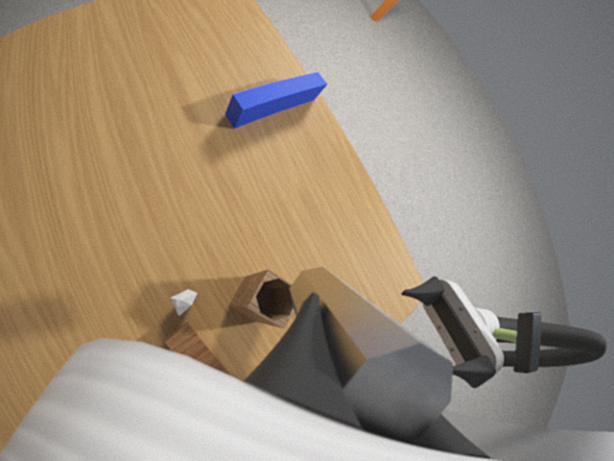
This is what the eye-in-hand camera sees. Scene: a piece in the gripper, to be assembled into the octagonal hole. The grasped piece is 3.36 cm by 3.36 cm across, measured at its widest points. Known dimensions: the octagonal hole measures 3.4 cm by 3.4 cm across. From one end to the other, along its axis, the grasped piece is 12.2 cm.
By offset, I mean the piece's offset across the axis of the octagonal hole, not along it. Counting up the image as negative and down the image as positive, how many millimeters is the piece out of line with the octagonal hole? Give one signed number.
-3.3 mm

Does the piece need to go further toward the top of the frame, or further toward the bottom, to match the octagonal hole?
Further toward the bottom

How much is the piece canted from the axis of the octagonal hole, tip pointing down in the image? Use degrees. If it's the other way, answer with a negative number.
-15

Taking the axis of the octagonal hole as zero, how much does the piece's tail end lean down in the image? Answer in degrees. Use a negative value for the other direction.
15

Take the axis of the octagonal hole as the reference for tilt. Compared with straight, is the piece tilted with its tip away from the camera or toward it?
It's tilted with its tip away from the camera.

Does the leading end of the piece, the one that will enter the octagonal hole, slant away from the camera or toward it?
away

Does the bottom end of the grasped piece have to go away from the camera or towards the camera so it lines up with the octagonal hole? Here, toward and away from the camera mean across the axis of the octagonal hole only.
Towards

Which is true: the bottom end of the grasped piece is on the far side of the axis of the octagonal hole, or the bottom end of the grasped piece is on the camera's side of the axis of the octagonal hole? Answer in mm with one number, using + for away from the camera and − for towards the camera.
4.4

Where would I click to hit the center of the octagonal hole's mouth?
(276, 299)

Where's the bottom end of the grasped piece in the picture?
(316, 293)

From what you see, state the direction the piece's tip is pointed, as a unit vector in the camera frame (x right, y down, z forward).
[-0.14, -0.02, 0.99]

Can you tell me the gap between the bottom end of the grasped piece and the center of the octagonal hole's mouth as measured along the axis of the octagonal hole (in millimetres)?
63.2 mm

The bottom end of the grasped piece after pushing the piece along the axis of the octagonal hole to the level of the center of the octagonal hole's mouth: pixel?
(281, 295)

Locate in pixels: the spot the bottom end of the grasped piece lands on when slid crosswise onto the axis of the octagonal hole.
(310, 298)
